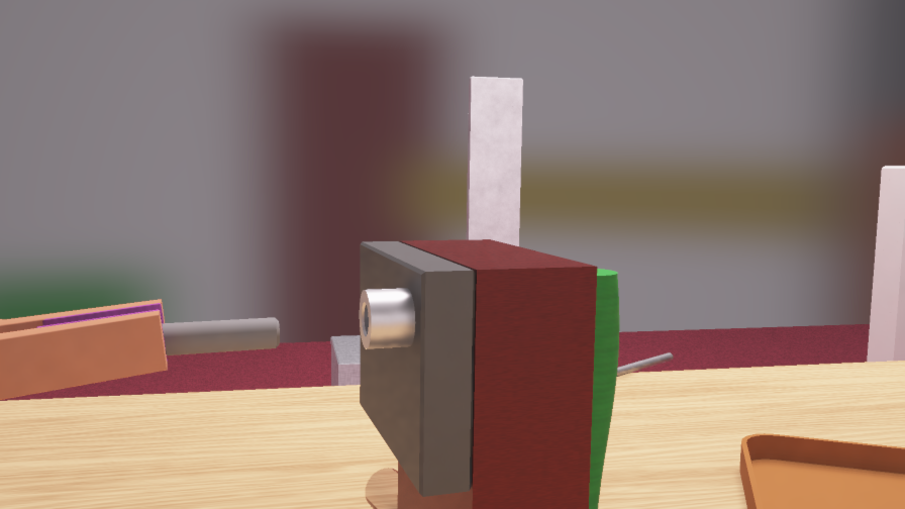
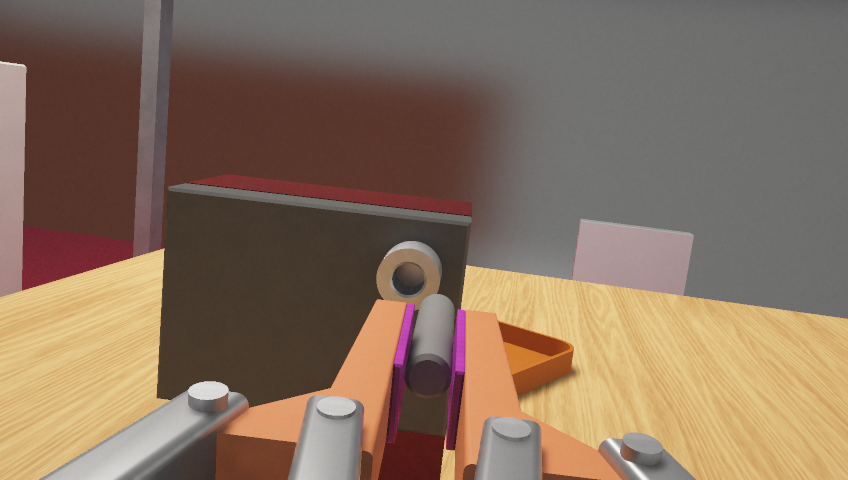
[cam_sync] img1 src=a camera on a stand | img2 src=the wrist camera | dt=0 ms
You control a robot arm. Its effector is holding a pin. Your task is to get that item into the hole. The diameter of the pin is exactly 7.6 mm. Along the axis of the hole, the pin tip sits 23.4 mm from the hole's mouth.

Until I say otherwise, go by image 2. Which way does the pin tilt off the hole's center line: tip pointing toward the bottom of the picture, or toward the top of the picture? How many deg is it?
0.5° up

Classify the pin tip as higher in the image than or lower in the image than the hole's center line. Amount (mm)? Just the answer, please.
2 mm lower
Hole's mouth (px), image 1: (365, 319)
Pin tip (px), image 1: (278, 332)
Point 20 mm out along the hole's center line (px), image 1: (288, 322)
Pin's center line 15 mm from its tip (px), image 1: (214, 336)
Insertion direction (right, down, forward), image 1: [0.95, -0.02, 0.31]
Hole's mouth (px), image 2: (408, 279)
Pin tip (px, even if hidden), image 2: (436, 310)
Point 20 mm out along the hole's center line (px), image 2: (400, 298)
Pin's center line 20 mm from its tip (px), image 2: (433, 337)
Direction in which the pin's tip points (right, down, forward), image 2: [0.05, -0.16, 0.99]
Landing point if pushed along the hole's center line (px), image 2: (441, 286)
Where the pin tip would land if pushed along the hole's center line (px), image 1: (371, 327)

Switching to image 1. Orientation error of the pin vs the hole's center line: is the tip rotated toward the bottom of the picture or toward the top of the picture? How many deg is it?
0.6° up

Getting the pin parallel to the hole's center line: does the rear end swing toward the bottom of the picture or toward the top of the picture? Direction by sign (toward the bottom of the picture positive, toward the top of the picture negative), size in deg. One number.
-0.6
